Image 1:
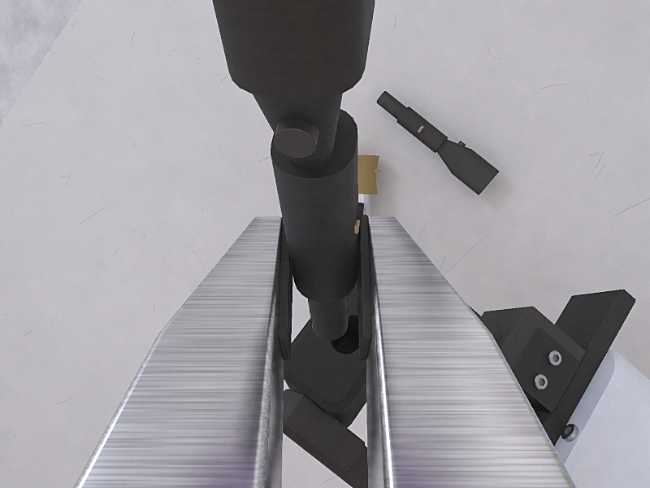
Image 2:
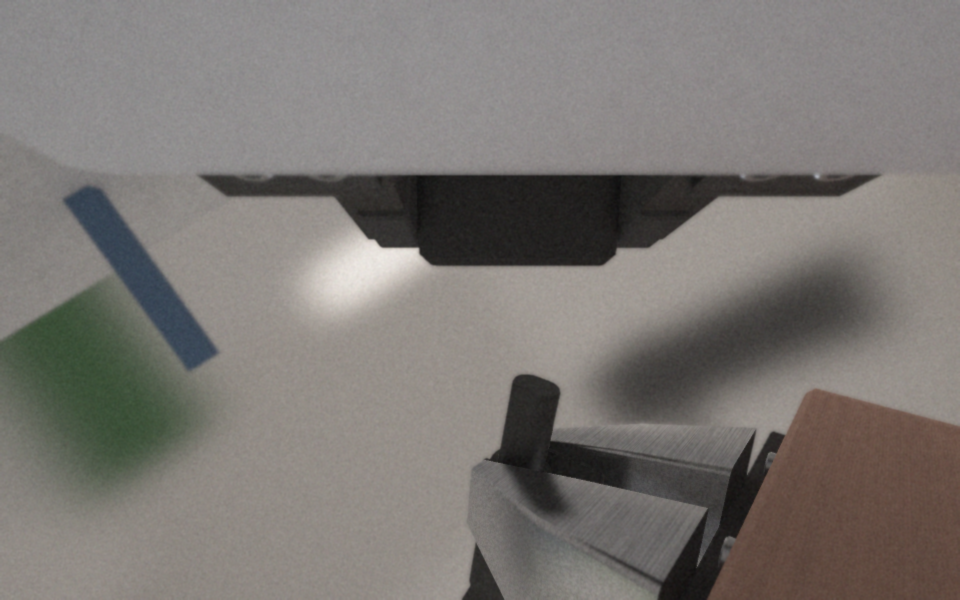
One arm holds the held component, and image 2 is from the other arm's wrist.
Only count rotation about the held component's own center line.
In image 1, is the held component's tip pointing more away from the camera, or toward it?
away
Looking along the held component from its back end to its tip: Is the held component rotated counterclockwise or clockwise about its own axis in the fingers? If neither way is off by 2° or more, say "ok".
clockwise
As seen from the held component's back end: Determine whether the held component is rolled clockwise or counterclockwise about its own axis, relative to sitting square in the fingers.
clockwise
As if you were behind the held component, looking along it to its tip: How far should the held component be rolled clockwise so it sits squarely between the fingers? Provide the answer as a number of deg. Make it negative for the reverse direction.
-8
